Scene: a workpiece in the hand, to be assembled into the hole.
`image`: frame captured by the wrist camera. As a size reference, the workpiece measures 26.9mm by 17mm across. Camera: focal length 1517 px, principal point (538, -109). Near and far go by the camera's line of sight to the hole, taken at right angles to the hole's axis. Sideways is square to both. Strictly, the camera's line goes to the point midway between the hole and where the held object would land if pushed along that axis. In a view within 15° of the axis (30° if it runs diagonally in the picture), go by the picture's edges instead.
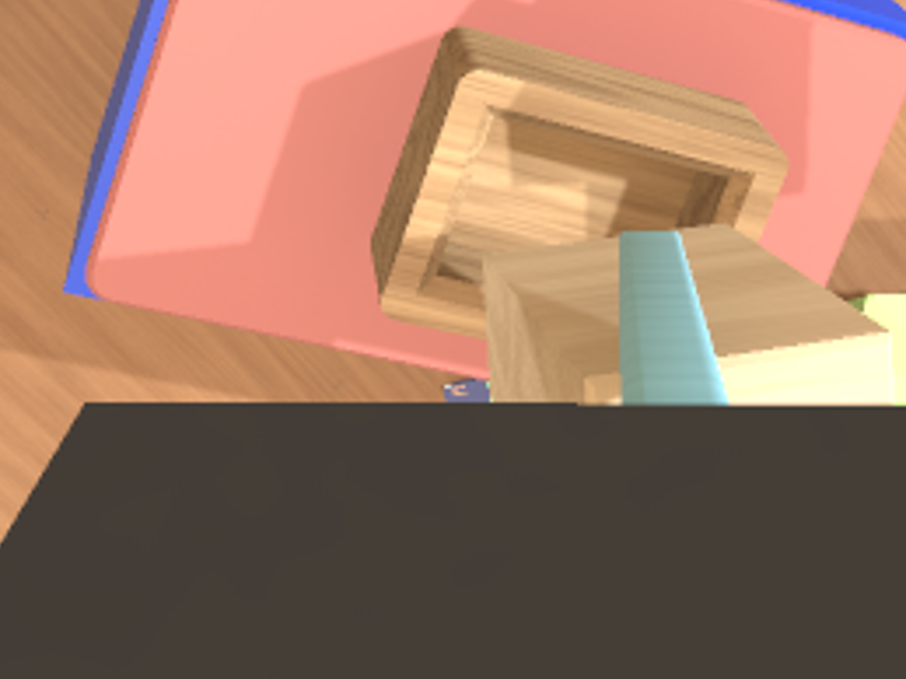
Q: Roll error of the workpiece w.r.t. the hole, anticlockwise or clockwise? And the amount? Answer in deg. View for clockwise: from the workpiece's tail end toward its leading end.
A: anticlockwise, 20.0°
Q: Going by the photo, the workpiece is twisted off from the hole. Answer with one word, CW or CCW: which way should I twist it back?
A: CW
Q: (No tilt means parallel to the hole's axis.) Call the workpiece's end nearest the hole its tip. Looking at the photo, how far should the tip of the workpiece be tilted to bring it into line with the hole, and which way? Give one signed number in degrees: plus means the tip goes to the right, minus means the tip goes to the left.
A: 8.6°
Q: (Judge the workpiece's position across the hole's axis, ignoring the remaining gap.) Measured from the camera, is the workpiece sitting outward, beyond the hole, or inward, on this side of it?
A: Inward
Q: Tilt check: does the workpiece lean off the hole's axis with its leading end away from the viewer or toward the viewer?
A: away
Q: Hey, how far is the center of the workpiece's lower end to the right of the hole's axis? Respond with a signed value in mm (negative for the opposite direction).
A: -2
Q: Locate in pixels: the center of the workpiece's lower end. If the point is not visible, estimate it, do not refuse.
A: (608, 315)
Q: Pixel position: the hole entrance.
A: (587, 233)
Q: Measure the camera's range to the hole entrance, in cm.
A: 18.4 cm
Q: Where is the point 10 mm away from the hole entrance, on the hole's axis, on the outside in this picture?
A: (607, 276)
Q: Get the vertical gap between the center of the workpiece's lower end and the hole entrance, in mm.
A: 19 mm
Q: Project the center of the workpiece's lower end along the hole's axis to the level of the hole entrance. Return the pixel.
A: (571, 230)
